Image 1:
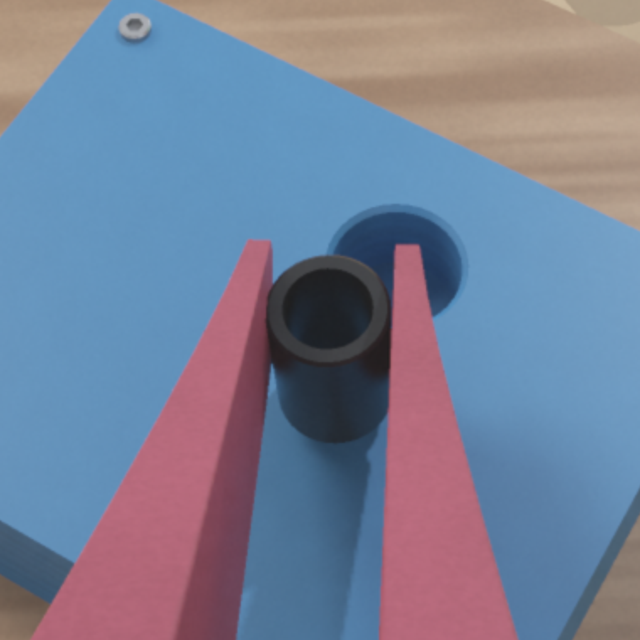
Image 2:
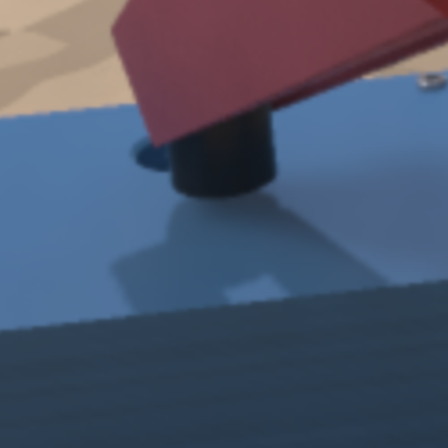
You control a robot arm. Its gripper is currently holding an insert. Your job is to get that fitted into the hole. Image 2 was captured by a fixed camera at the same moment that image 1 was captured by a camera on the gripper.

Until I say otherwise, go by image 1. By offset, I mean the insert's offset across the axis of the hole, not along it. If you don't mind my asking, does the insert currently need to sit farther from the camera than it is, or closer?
farther

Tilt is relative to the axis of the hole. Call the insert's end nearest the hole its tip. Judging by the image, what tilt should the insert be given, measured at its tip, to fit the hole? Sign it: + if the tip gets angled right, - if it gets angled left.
-2°

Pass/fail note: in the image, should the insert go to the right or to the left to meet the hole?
To the right
